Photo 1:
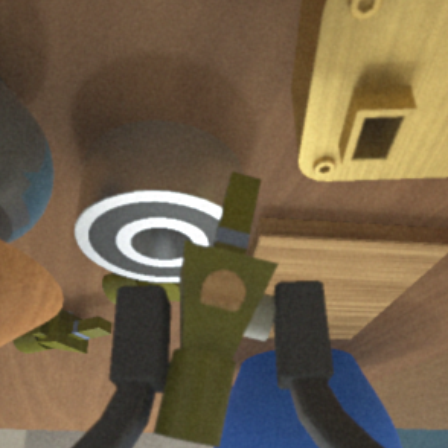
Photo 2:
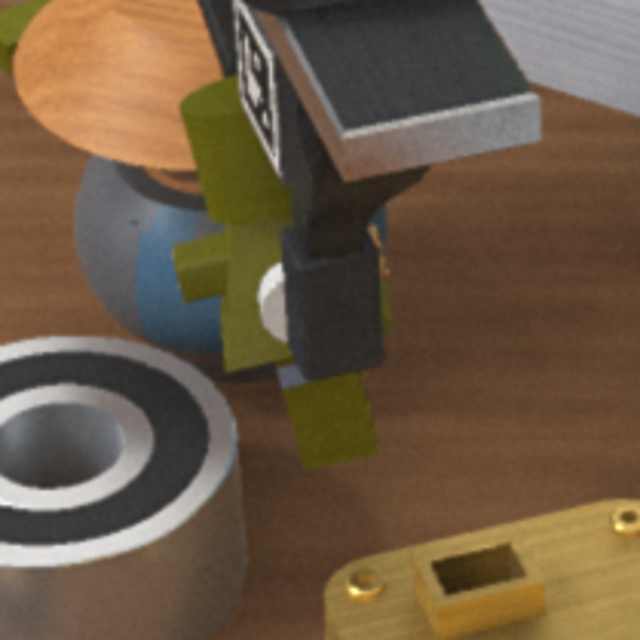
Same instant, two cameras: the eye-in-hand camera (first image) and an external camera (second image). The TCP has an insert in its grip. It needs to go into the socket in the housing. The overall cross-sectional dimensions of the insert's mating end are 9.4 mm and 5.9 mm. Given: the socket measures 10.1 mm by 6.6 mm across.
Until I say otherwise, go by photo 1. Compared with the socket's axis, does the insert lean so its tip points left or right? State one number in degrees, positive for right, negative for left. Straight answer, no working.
14
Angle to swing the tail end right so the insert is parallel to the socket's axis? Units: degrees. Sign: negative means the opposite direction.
14
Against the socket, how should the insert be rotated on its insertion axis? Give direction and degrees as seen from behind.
Anticlockwise 11°
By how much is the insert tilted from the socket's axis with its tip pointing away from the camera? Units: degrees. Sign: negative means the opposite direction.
-4
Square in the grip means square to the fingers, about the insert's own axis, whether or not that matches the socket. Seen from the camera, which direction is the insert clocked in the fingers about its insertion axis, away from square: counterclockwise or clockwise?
clockwise
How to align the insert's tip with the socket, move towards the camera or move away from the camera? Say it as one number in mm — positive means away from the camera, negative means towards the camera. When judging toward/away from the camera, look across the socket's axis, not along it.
-4.5
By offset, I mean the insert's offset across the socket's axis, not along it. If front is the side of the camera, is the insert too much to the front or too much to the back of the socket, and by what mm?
Too much to the back, 4.5 mm.
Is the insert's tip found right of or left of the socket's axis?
Left
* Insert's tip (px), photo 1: (242, 186)
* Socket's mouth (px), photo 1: (376, 139)
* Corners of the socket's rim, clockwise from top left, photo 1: (365, 118), (404, 117), (386, 158), (351, 159)
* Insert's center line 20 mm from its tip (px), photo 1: (221, 279)
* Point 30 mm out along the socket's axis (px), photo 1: (406, 289)
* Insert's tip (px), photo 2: (341, 451)
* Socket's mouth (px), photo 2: (478, 567)
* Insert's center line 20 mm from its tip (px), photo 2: (302, 310)
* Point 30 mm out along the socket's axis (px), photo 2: (471, 370)
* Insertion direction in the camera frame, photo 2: [0.02, 0.79, 0.61]
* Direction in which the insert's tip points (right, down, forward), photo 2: [0.21, 0.87, 0.45]
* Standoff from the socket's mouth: 1.8 mm
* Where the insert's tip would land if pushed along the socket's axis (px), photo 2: (341, 462)
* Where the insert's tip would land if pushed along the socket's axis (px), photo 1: (242, 179)
